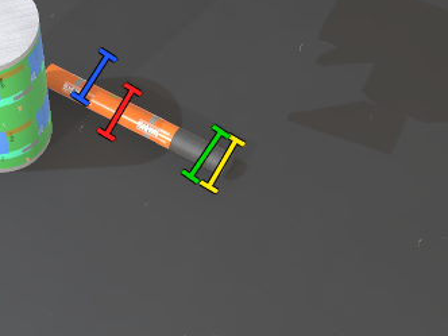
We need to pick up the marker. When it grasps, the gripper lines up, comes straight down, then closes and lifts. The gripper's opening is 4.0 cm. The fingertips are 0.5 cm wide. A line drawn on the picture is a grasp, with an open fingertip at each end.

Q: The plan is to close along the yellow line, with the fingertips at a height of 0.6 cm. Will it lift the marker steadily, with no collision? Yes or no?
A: Yes
